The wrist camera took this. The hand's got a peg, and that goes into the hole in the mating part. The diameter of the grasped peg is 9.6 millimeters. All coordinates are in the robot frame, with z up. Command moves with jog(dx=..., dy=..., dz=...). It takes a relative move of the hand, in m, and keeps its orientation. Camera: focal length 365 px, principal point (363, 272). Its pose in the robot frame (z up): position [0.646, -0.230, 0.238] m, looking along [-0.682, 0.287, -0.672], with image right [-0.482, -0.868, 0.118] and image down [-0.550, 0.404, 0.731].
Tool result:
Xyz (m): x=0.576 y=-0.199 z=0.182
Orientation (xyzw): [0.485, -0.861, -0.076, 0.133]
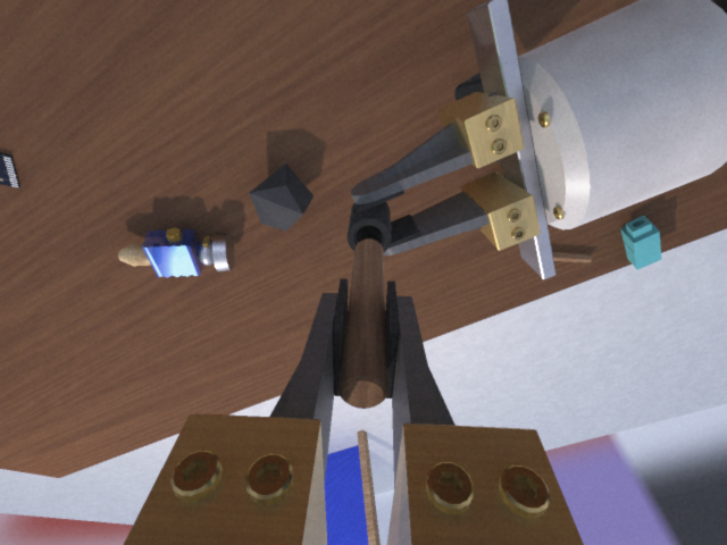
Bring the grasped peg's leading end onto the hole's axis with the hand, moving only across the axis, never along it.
jog(dx=-0.002, dy=0.001, dz=0.001)
